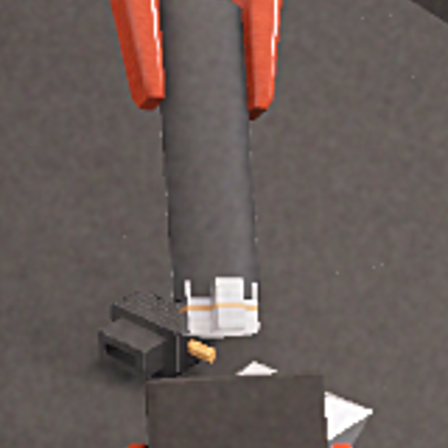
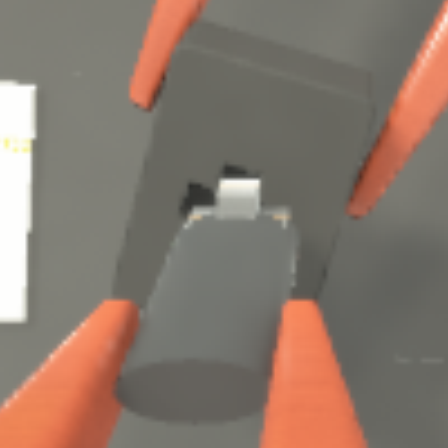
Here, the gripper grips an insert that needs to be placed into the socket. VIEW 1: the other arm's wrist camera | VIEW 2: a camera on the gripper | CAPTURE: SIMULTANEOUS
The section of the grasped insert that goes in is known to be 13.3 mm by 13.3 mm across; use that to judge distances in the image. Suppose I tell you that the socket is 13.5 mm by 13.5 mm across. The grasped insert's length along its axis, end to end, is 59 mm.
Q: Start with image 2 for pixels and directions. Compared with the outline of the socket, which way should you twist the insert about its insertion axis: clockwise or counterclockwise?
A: Twist it clockwise.
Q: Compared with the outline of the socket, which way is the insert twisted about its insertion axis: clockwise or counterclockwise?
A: It's twisted counterclockwise.
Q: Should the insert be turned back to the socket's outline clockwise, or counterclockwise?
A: clockwise
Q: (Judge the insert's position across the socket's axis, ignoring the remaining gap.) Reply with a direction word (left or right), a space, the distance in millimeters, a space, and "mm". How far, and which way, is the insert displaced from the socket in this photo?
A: right 2 mm
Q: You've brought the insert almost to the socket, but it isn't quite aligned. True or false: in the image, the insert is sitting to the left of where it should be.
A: False
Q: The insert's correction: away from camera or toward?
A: Away from the camera.
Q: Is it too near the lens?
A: Yes
